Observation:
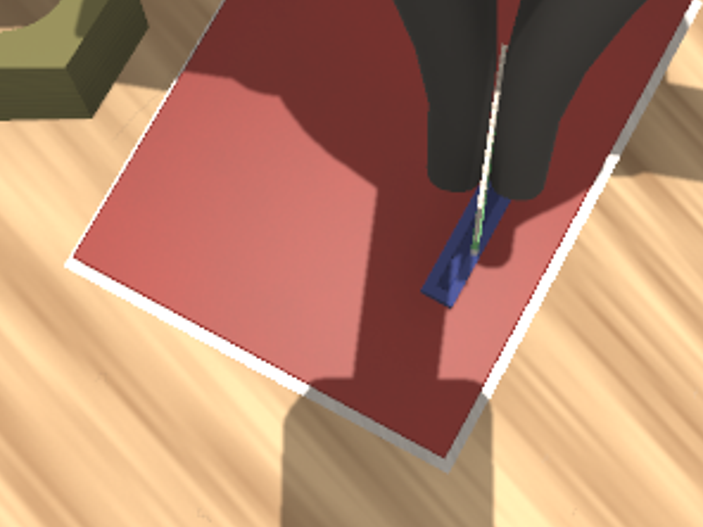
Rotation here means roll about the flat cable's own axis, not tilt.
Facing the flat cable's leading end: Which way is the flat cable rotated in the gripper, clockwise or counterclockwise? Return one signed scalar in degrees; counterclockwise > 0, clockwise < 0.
+1
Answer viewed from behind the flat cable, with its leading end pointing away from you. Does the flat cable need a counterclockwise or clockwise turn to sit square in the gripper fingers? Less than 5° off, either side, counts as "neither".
neither
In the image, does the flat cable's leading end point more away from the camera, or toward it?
Away
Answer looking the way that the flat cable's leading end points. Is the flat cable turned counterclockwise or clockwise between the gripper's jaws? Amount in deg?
Clockwise, 1°
